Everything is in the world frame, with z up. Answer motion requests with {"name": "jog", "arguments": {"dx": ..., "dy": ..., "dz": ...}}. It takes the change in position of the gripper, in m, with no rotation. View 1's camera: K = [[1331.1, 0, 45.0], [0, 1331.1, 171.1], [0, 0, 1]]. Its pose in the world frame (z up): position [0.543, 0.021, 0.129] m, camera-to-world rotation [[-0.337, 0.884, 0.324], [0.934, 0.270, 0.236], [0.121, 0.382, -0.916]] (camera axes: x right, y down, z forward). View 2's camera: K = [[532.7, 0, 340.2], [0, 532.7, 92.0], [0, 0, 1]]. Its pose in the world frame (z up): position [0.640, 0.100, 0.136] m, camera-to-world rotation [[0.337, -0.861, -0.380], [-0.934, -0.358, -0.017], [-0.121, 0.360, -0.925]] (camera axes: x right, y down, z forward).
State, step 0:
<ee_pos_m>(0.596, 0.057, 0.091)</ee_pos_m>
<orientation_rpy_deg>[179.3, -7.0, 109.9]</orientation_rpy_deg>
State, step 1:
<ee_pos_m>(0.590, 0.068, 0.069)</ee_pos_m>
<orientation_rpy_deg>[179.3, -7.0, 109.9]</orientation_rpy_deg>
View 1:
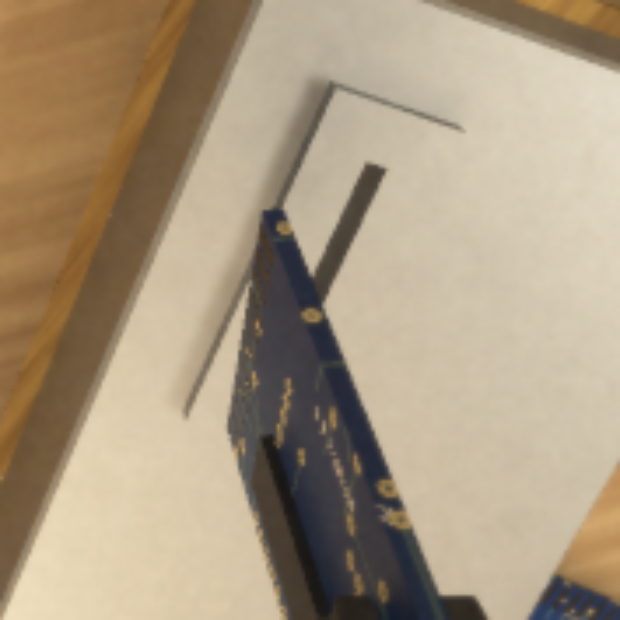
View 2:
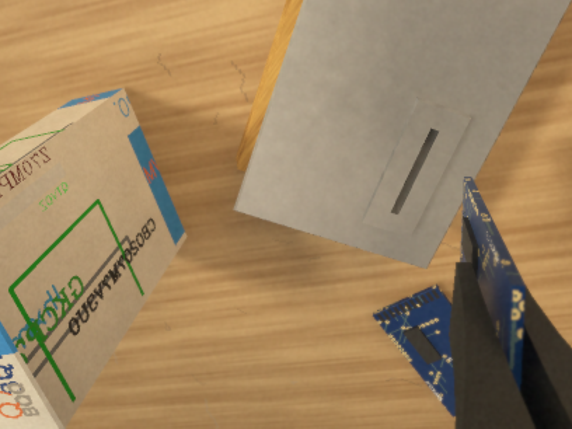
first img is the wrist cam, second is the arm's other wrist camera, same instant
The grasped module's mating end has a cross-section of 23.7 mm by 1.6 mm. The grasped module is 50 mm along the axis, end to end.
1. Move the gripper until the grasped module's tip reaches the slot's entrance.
{"name": "jog", "arguments": {"dx": 0.001, "dy": 0.012, "dz": -0.015}}
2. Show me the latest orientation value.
[179.3, -7.0, 109.9]
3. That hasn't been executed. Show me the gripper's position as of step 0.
(0.596, 0.057, 0.091)
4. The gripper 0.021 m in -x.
{"name": "jog", "arguments": {"dx": -0.021, "dy": 0.000, "dz": 0.000}}
